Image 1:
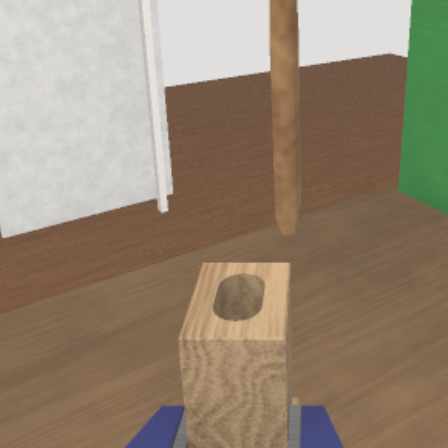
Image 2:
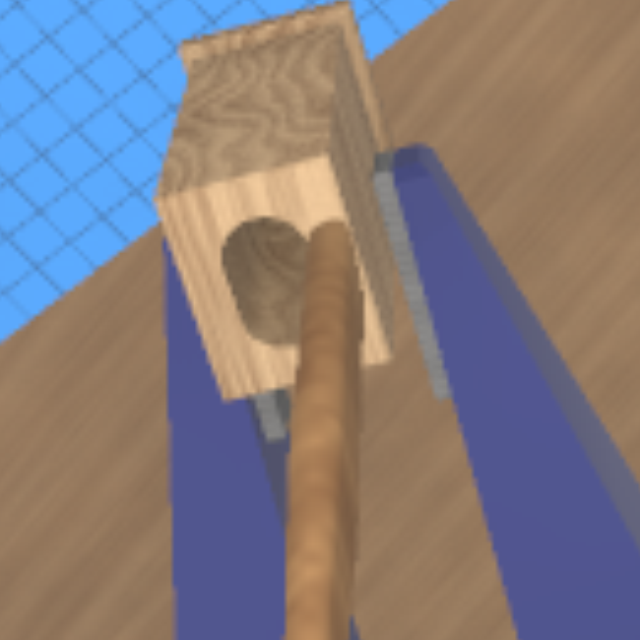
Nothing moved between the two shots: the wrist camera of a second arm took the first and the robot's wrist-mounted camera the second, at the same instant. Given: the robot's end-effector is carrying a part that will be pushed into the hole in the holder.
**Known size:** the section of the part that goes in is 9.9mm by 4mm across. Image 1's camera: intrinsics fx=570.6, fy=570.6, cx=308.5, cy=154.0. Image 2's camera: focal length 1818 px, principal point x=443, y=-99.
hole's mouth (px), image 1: x=239, y=295
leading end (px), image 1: x=289, y=227
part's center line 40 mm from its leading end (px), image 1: x=283, y=11
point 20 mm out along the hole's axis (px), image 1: x=234, y=196
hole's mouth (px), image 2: x=274, y=283
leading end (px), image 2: x=337, y=246
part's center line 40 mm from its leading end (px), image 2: x=321, y=537
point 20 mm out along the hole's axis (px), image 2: x=259, y=396
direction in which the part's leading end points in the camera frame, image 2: [-0.03, -0.34, 0.94]
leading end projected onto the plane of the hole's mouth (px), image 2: x=340, y=196
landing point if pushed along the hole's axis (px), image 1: x=289, y=273

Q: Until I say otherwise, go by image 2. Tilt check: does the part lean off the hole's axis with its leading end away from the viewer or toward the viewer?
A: toward

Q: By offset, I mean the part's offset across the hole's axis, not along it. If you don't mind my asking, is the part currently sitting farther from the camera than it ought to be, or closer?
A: closer

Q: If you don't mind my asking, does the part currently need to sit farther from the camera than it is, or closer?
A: farther

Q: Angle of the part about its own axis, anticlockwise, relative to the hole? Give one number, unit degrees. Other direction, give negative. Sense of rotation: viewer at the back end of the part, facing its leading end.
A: -5

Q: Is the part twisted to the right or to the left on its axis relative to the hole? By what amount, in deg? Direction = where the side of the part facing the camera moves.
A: right, 5 deg
